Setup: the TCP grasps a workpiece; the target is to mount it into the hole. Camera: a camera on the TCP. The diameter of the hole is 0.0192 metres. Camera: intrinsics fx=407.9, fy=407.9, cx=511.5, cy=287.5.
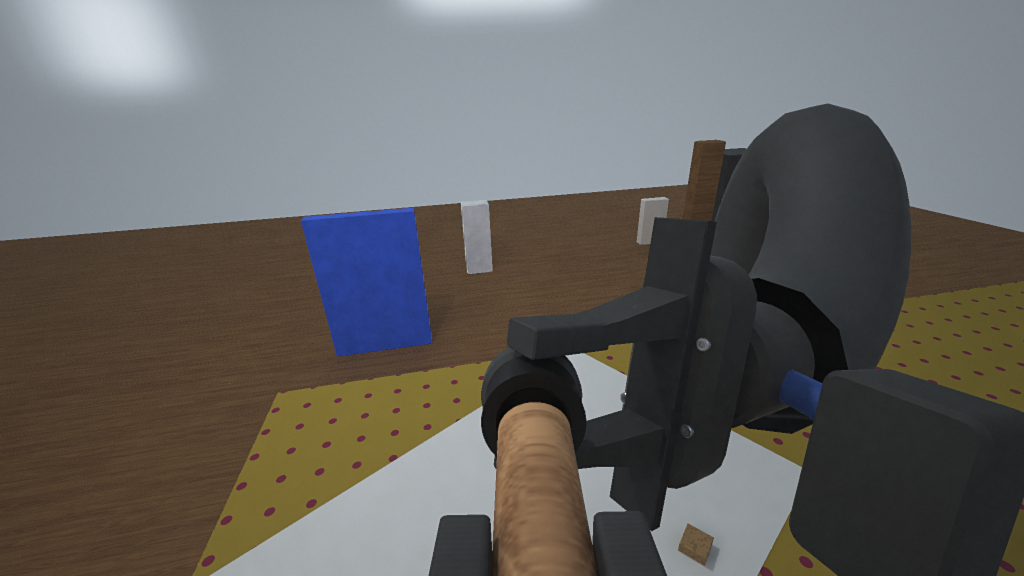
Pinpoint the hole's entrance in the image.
[533, 423]

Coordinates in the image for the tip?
[534, 432]

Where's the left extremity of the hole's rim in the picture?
[498, 425]

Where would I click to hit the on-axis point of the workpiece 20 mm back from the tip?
[538, 496]

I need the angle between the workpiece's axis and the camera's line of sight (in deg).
41.0

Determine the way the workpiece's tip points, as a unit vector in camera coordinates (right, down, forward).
[0.00, -0.37, 0.93]

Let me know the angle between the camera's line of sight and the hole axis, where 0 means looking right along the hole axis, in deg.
27.9

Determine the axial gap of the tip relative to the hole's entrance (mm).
4.9

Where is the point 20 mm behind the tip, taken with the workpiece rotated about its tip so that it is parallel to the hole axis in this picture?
[537, 480]

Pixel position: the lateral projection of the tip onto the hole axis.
[534, 432]

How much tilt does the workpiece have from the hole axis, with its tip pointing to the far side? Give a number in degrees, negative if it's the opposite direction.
-12.0
